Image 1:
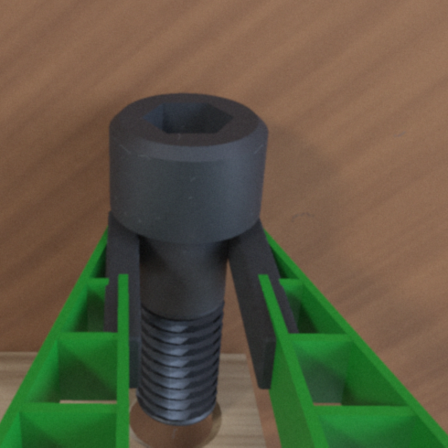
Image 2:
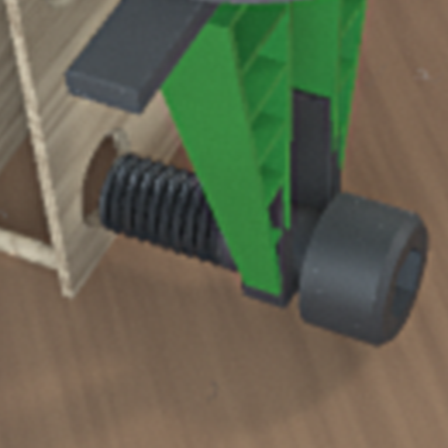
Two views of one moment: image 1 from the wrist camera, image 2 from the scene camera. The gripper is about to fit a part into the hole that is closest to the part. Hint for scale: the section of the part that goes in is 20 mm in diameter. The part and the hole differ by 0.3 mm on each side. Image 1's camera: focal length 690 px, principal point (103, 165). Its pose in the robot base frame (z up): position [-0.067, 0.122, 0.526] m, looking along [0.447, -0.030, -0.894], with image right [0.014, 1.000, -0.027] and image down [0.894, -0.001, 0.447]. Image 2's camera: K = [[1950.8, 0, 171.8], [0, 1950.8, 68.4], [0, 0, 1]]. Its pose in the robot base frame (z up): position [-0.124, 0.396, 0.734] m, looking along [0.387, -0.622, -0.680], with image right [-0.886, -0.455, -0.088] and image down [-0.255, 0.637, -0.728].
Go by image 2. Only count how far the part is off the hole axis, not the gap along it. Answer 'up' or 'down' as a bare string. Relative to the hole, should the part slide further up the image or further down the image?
up
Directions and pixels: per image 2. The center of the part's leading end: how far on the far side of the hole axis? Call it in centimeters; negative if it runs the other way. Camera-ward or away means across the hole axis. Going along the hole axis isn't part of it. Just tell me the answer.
0.0
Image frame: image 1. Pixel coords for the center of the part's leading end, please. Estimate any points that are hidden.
(176, 396)
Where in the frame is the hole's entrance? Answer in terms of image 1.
(170, 412)
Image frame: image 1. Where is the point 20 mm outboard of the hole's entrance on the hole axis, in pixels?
(173, 348)
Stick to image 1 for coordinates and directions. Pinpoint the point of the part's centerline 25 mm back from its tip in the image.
(179, 314)
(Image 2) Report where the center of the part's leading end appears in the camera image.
(117, 190)
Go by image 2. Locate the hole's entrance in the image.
(106, 178)
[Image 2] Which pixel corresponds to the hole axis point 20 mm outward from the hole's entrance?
(181, 201)
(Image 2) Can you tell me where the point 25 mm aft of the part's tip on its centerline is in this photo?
(211, 220)
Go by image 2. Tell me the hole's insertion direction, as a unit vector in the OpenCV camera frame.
[-0.89, -0.26, 0.39]
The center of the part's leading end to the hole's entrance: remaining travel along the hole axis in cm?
0.3 cm
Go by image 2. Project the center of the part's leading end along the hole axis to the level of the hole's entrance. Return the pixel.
(104, 186)
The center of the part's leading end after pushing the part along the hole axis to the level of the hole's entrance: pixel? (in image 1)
(175, 407)
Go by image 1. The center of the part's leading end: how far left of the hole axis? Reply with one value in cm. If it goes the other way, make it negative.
-0.1
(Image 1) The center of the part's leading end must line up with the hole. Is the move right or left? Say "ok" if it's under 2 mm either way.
ok
